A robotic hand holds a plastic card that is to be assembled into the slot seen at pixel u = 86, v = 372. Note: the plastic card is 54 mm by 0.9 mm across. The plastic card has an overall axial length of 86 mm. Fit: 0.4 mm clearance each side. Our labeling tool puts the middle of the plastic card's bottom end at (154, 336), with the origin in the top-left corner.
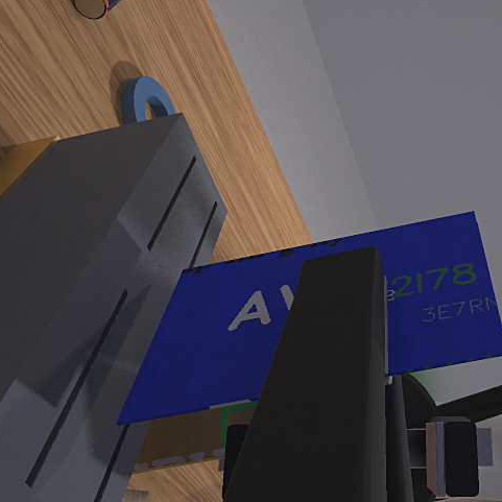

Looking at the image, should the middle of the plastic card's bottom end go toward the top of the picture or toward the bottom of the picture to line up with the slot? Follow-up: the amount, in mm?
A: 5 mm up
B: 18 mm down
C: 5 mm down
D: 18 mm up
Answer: C
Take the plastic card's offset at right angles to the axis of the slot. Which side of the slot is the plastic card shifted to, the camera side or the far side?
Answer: The far side, 19 mm.
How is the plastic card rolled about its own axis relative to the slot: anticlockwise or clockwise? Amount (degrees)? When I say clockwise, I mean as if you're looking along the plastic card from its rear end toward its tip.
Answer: 1° clockwise
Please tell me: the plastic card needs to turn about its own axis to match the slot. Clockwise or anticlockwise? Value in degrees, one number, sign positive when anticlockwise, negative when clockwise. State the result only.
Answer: 1
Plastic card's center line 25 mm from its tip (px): (248, 318)
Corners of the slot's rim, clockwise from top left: (124, 290), (127, 295), (32, 484), (27, 478)
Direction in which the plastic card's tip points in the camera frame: [-0.98, 0.20, 0.08]
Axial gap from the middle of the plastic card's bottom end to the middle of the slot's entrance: 7 mm
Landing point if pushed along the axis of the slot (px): (129, 341)
